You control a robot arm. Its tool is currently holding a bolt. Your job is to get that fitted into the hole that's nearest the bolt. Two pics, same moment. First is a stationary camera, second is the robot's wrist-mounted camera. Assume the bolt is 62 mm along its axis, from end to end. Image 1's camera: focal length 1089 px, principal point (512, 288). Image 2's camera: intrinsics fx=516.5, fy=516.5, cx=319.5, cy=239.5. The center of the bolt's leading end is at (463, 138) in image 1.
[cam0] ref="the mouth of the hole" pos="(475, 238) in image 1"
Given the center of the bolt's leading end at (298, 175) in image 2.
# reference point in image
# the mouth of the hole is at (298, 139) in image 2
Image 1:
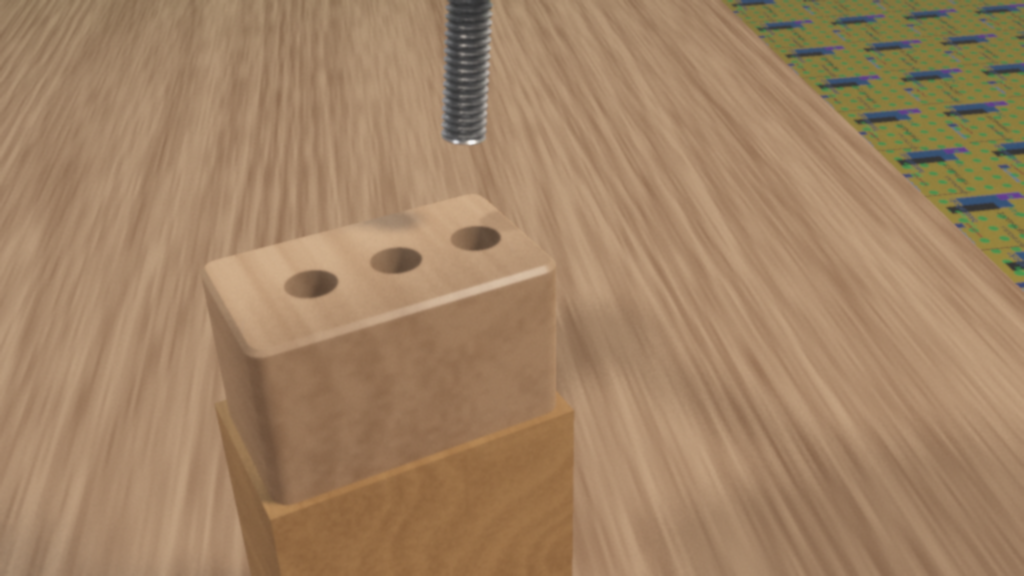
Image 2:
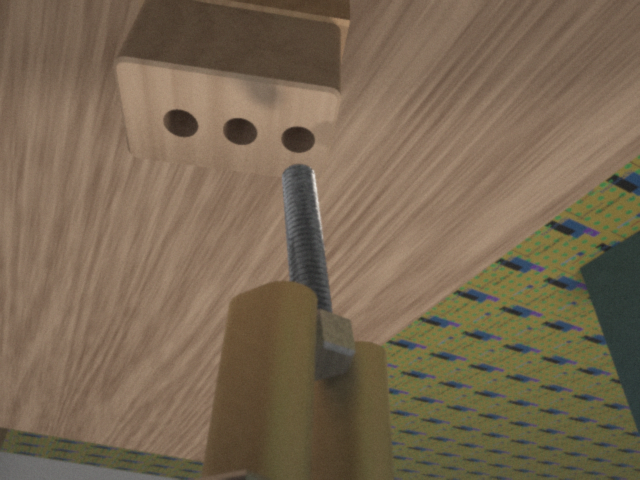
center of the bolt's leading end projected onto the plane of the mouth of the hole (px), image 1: (467, 227)
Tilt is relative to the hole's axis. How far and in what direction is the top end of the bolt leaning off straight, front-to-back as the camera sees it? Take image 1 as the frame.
5.3° away from the camera
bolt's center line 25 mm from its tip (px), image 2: (304, 238)
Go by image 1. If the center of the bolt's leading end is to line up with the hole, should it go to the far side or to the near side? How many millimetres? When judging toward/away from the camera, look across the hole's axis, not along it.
near side, 4.9 mm
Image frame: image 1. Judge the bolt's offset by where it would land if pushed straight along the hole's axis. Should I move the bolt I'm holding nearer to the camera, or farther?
I should move it nearer.
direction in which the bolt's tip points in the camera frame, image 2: [-0.10, -0.75, 0.65]
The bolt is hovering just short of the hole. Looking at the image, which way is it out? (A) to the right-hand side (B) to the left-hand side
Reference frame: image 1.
B
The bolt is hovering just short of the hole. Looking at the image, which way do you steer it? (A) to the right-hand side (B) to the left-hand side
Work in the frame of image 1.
A
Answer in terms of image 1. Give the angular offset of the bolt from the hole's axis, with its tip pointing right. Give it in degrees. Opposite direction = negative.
-5.0
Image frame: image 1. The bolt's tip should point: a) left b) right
b
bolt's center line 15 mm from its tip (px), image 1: (466, 70)
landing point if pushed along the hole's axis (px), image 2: (301, 128)
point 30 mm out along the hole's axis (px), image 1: (470, 113)
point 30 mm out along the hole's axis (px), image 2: (292, 206)
